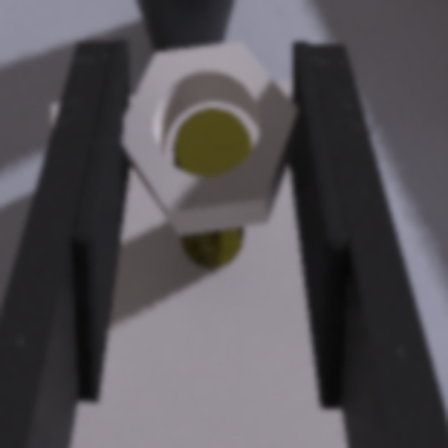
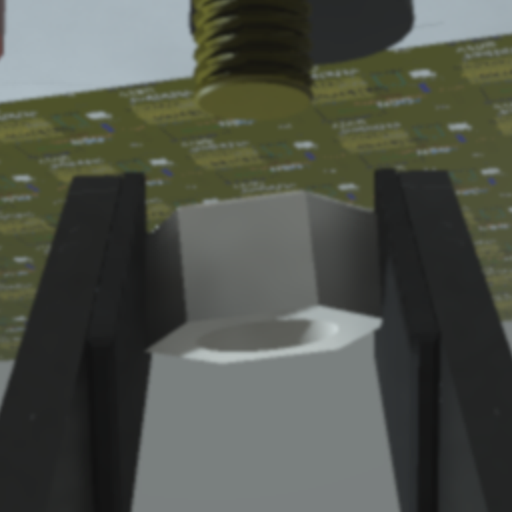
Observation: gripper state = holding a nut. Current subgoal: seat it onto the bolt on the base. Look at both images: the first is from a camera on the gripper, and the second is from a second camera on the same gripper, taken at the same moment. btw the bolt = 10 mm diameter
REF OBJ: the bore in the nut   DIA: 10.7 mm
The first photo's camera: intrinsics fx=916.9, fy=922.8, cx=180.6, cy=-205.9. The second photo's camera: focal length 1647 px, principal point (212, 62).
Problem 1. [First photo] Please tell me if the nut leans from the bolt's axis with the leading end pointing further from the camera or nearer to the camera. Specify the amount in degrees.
0°

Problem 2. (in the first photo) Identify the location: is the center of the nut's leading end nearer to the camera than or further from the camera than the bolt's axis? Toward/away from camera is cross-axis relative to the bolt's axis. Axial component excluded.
nearer

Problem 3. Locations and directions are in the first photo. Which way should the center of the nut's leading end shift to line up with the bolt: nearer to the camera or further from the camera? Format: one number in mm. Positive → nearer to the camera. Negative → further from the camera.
-4

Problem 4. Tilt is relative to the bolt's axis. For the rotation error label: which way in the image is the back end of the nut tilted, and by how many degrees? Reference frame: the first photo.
Left, 5°

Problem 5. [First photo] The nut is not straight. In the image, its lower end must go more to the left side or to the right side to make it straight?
left
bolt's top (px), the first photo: (213, 146)
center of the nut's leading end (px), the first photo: (213, 150)
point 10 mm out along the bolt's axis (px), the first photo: (213, 115)
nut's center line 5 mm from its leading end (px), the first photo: (209, 134)
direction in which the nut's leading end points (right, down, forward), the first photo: [0.11, 0.63, 0.77]
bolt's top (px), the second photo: (253, 102)
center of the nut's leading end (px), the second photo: (255, 225)
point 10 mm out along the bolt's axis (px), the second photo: (255, 222)
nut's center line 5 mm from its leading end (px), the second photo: (262, 290)
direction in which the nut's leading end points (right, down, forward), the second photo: [-0.09, -0.93, 0.36]
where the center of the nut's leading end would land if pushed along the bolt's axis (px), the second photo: (253, 83)
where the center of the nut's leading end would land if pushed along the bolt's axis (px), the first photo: (213, 184)
